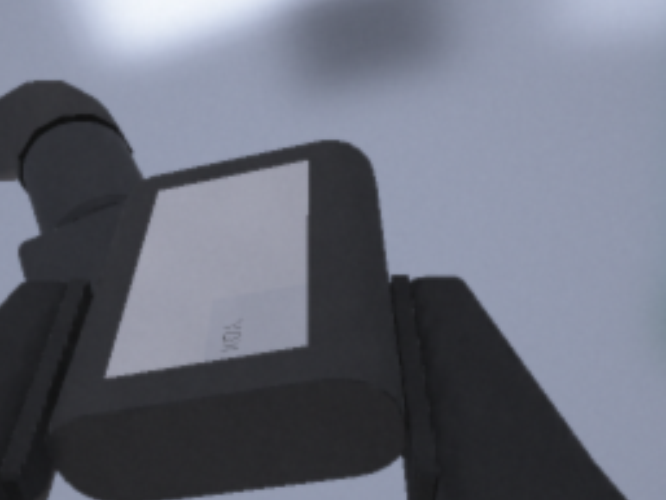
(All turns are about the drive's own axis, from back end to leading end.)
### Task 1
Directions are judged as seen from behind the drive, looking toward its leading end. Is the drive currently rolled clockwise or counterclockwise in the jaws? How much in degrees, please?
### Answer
12.5° counterclockwise

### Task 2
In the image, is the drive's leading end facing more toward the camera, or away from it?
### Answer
away

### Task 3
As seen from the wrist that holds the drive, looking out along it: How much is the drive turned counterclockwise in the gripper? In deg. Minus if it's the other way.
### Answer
12.5

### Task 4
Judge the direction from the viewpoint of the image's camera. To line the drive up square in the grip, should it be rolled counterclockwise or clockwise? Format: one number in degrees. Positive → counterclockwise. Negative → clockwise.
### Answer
-12.5

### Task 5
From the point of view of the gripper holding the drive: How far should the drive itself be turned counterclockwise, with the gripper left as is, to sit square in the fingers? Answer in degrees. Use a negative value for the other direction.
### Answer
-12.5
